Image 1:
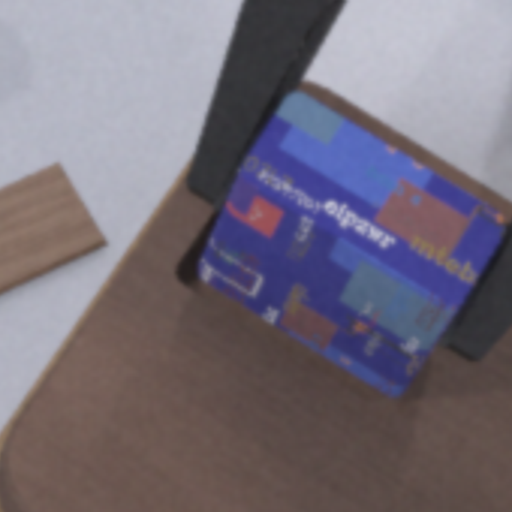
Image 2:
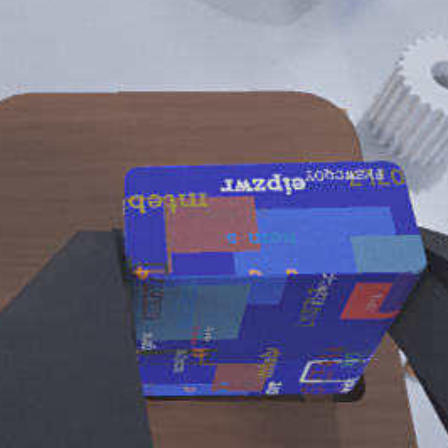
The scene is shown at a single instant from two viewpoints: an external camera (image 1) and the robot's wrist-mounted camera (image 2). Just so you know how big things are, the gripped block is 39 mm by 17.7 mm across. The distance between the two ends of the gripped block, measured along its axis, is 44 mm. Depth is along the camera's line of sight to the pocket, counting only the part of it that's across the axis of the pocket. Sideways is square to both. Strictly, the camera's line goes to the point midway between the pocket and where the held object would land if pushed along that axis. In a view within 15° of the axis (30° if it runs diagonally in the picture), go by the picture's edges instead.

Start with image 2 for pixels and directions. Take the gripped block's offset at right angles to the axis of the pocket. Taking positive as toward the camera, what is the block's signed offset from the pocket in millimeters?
+2 mm

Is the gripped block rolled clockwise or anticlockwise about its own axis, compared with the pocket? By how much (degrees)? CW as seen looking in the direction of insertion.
Anticlockwise, 1°

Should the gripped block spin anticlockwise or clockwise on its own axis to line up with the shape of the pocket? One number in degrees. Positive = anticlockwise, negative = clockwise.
-1

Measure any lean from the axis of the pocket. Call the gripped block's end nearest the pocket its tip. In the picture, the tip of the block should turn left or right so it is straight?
left

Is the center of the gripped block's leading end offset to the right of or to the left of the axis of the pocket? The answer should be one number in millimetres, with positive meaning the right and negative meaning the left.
-2

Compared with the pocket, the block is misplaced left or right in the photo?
Left

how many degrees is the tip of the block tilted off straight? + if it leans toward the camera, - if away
+3°

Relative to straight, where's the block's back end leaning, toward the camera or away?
It's leaning away from the camera.

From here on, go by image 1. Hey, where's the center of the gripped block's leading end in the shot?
x=321, y=295

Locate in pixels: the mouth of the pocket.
x=300, y=298

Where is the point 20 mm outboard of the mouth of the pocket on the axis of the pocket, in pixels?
x=324, y=249

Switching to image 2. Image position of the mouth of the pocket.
x=246, y=349

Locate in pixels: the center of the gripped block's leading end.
x=234, y=345

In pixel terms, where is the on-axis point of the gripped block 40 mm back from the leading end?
x=265, y=232

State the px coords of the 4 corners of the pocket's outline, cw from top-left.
x=134, y=299, x=351, y=300, x=368, y=402, x=137, y=400

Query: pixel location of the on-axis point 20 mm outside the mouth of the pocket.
x=264, y=307

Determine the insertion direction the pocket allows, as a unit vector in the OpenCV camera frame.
[0.04, 0.54, 0.84]

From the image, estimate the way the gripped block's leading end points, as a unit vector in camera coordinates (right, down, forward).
[0.05, 0.59, 0.81]

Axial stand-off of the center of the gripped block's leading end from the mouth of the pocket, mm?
4 mm

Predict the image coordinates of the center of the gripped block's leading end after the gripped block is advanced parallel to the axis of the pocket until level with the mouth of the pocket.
x=231, y=352

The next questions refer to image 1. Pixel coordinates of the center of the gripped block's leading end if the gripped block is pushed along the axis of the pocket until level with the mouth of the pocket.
x=317, y=304
